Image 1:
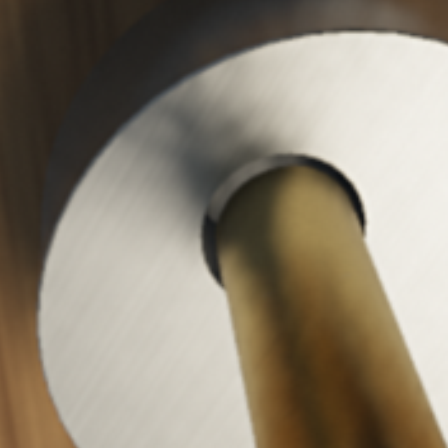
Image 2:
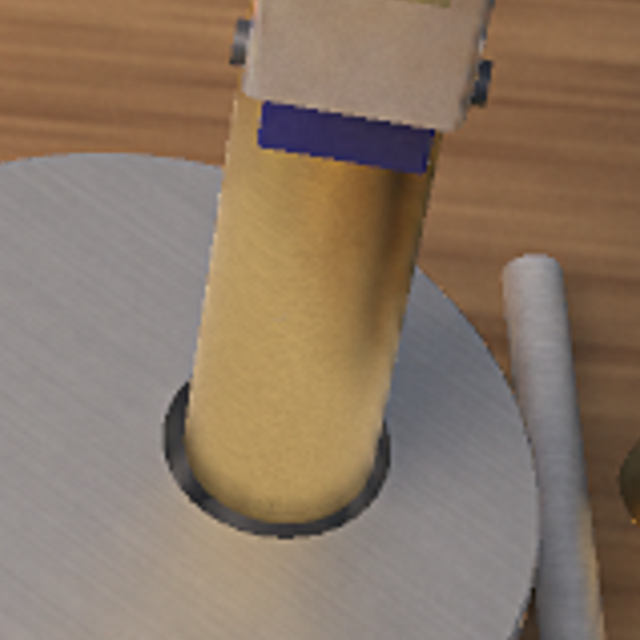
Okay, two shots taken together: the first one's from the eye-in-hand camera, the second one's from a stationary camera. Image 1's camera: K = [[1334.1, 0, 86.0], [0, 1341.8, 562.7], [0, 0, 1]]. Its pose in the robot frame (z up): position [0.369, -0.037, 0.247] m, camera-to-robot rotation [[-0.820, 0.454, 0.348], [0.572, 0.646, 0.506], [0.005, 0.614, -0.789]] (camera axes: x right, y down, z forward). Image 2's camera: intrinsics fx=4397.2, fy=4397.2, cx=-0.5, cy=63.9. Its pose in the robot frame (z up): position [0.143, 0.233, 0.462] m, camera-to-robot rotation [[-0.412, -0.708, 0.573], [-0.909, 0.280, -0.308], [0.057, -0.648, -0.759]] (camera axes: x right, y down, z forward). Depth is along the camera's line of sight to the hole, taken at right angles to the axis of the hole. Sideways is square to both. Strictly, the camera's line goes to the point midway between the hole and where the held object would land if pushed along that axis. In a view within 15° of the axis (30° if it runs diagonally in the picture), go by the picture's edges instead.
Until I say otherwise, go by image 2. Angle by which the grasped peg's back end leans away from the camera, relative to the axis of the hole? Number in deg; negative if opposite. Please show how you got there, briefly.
Leading end at (279, 444)
30 mm back along its center line: (307, 288)
If it were straight, that would be at (307, 288)
The difference has a component of 0.2 px closer to the camera
At about 7.01 px/mm, that's 0.2 / 7.01 = 0.0 mm
Its back end leans asin(0.0 / 30) = 0° that way
Final answer: 0
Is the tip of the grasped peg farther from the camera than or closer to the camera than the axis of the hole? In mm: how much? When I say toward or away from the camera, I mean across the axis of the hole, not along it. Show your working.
Image 2: leading end at (279, 444), hole at (277, 443)
Image 1: leading end at (285, 233), hole at (283, 234)
Let g be the gap along the axis, d the offset away from image 2's camera, and s the offset to the right in image 2
s ≈ 0.3 mm
In image 2 it looks -0.1 mm out along the axis: 0.59 g + 0.81 d = -0.1
In image 1 it looks 0.3 mm across the axis (right is positive): -0.94 d + 0.34 s = 0.3
Solving: g = 0.1 mm, d = -0.2 mm
Final answer: closer, 0.2 mm
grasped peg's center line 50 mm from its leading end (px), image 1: (331, 392)
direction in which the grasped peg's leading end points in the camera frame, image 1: [-0.01, -0.61, 0.79]
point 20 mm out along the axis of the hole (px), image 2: (295, 340)
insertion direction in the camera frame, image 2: [-0.06, 0.65, 0.76]
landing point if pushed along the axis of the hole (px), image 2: (279, 445)
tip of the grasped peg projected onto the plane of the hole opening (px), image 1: (285, 232)
